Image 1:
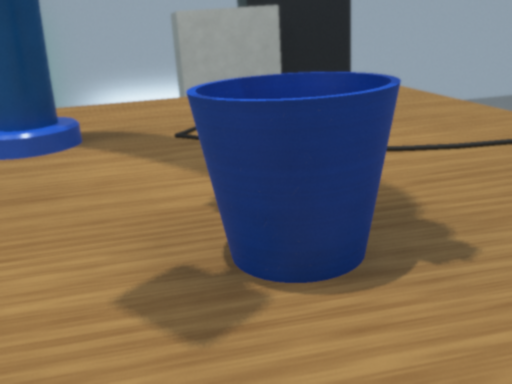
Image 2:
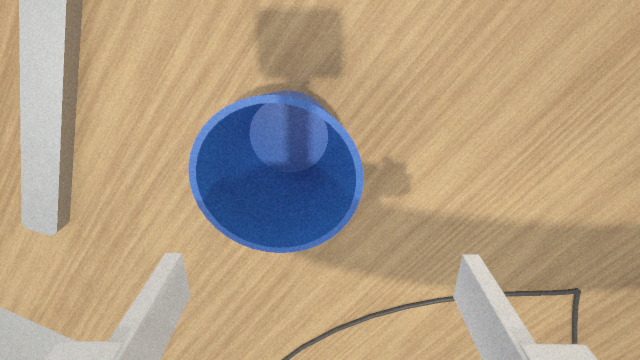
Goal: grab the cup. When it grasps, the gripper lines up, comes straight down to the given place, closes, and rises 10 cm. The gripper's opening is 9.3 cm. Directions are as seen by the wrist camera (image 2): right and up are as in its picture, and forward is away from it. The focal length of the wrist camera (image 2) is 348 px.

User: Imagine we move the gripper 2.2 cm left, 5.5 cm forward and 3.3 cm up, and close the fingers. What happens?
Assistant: It's held firmly, and lifts cleanly.

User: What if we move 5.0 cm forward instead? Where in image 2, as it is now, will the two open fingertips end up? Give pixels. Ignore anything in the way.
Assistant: (226, 245) and (416, 246)
